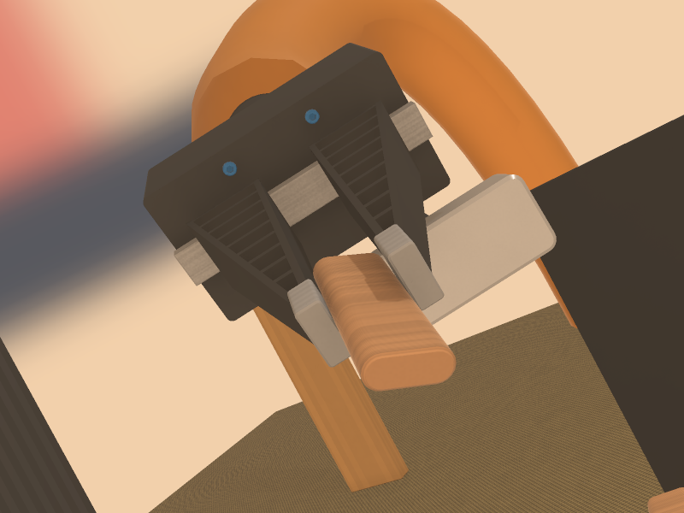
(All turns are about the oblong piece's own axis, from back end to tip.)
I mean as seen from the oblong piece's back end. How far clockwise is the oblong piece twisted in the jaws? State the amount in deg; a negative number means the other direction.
-29
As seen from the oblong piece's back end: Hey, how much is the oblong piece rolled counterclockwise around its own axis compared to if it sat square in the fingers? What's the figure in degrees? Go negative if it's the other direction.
+29
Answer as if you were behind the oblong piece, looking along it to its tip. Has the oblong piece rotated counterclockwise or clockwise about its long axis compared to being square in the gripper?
counterclockwise
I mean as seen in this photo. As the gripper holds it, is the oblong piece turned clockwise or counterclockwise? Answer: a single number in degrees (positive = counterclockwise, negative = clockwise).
-29
